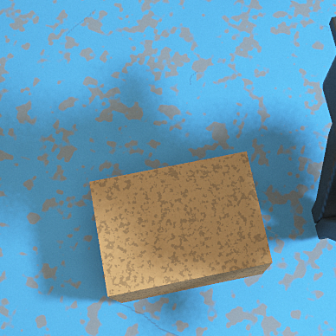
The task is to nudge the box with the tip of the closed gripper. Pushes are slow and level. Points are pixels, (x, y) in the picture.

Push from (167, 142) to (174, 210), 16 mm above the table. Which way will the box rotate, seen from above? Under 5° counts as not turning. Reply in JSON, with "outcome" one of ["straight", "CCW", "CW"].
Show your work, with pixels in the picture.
In the picture, it goes mostly down.
The center of mass is at (181, 230).
The push's line passes through the center of mass.
Pushing down, through the center of mass, slides it with almost no turn.
Answer: {"outcome": "straight"}
